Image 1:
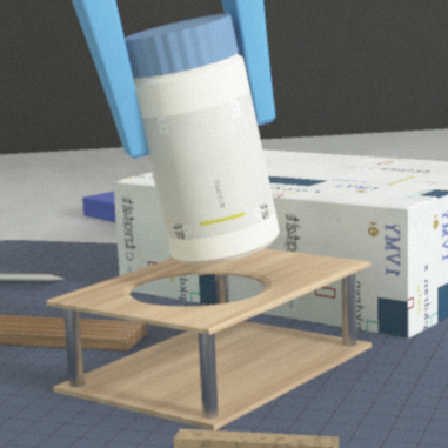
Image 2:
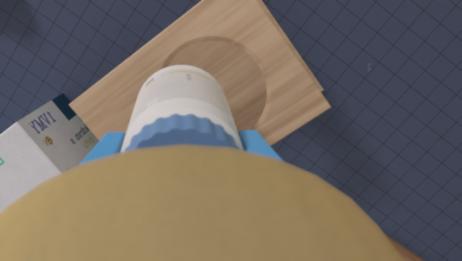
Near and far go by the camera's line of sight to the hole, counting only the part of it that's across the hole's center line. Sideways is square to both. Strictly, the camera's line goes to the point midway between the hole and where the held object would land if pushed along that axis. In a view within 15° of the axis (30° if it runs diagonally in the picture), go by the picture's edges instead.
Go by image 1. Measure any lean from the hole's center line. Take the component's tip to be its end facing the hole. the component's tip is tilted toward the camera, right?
no
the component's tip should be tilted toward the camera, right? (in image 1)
yes
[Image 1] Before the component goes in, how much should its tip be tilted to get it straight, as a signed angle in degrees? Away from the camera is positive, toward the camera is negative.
-2°
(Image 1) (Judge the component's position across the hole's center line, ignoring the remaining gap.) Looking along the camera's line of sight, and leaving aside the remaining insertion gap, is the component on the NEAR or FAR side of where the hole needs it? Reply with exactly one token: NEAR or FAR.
FAR
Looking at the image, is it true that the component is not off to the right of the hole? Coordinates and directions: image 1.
No
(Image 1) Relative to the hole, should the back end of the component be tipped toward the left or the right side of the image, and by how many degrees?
Toward the right side, 10 degrees
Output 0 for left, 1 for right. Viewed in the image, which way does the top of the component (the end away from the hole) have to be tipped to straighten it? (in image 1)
1
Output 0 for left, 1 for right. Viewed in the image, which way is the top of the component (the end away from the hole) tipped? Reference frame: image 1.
0
